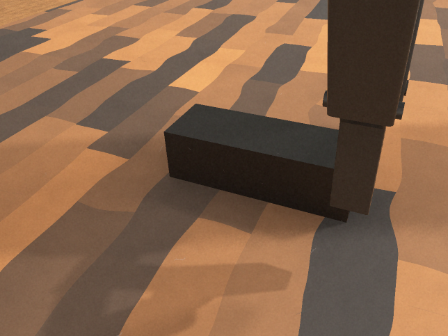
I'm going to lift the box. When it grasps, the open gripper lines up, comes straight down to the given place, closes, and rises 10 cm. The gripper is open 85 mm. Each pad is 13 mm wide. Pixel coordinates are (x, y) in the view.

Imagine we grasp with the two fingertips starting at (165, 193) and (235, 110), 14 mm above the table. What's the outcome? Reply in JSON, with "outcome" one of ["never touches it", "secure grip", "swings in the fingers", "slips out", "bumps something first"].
{"outcome": "secure grip"}
